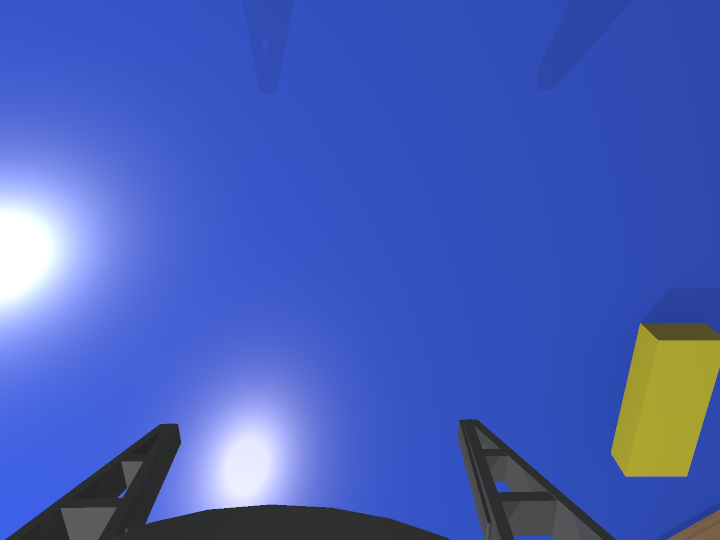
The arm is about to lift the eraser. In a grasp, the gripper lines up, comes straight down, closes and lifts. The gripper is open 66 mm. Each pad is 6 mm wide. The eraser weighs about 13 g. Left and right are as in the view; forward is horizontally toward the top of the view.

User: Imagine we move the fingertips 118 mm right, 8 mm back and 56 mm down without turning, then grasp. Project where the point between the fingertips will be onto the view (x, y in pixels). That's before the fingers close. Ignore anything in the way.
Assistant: [679, 342]

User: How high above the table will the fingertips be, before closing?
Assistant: 7 mm

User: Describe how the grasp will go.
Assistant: It's held firmly, and lifts cleanly.
